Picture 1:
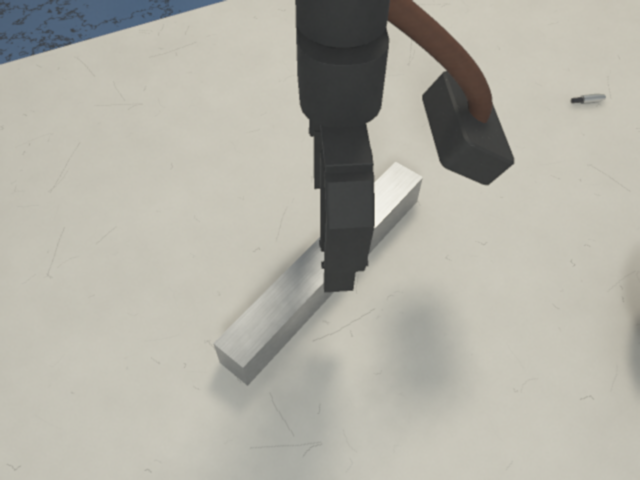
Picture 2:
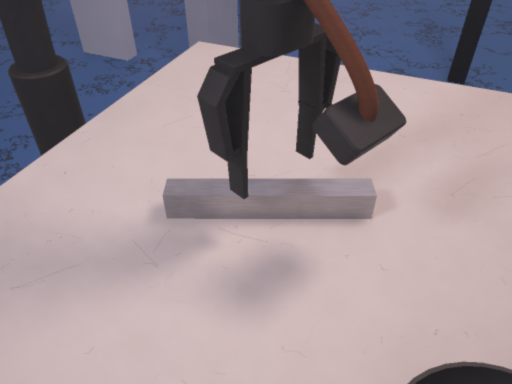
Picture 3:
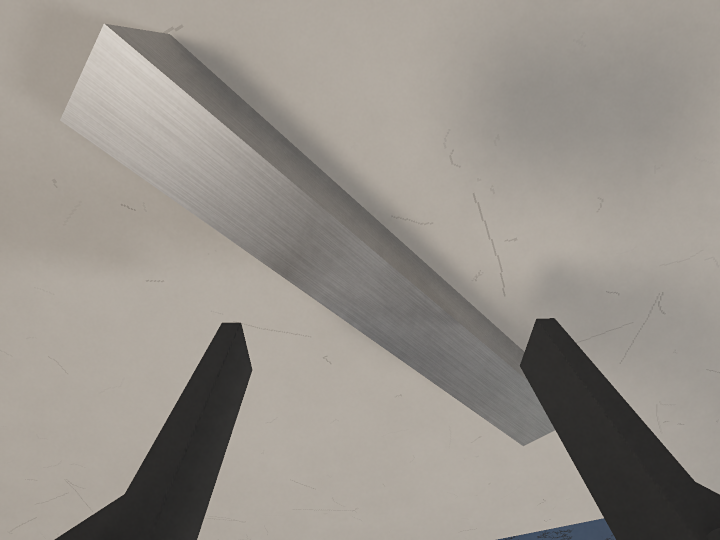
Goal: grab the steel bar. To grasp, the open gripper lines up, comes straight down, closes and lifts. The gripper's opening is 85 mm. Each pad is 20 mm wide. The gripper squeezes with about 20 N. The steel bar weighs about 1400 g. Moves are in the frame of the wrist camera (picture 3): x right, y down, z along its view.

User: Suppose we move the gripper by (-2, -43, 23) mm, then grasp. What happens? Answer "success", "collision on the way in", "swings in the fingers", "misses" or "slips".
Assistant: collision on the way in
